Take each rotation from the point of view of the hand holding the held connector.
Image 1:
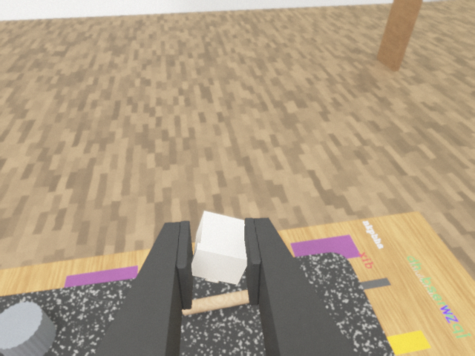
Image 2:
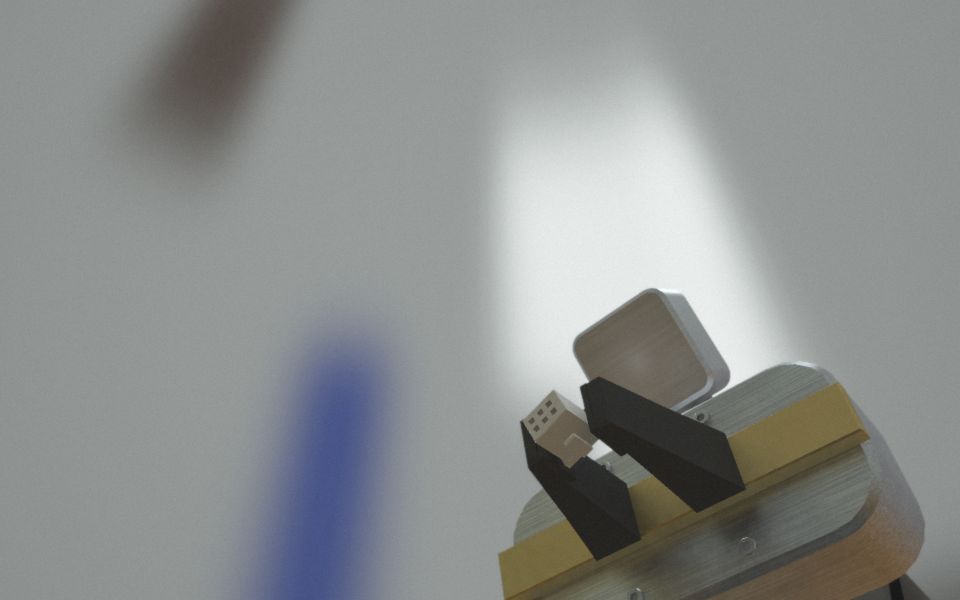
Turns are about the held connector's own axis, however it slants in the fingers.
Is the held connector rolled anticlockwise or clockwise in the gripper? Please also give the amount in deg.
Clockwise, 18°
